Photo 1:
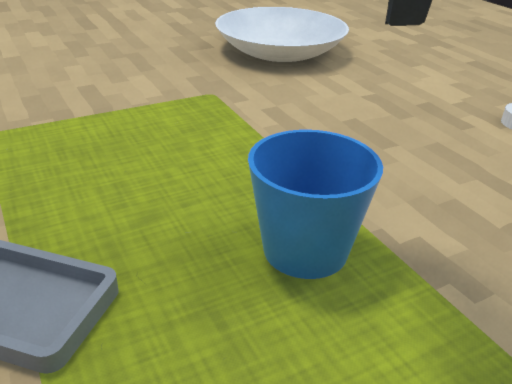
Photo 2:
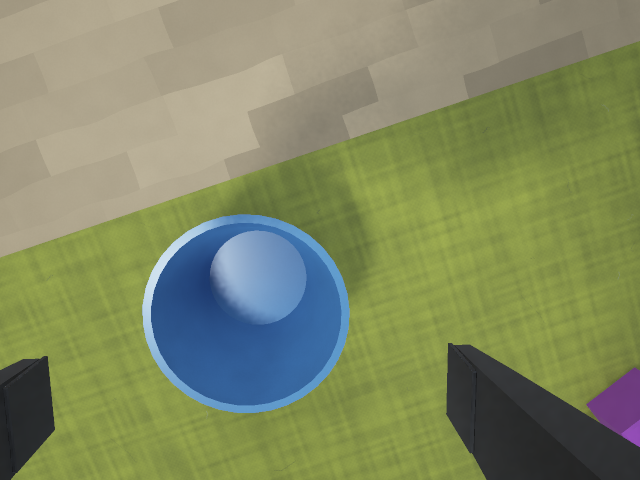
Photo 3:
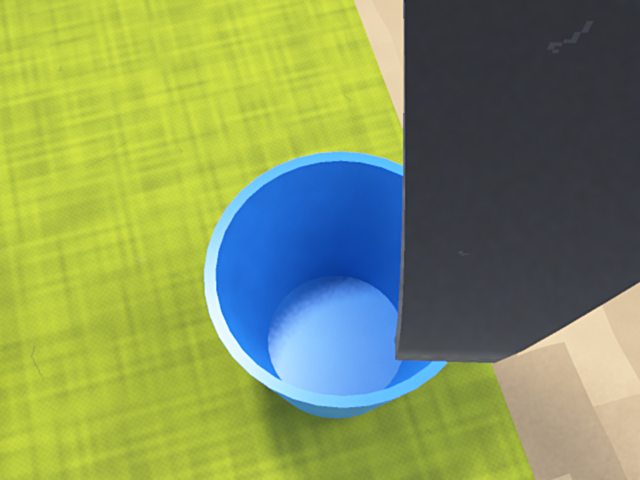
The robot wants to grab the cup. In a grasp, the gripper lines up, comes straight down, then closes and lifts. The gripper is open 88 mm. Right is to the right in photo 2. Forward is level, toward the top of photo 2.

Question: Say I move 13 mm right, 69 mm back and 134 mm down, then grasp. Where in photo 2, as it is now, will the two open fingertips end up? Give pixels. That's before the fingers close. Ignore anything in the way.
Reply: (214, 401) and (389, 395)

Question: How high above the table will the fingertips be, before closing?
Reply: 46 mm

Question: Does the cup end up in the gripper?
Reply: No.

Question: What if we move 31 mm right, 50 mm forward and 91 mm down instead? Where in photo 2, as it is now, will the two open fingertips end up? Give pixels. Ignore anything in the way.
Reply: (233, 162) and (460, 159)

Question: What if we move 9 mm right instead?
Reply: (91, 392) and (483, 378)
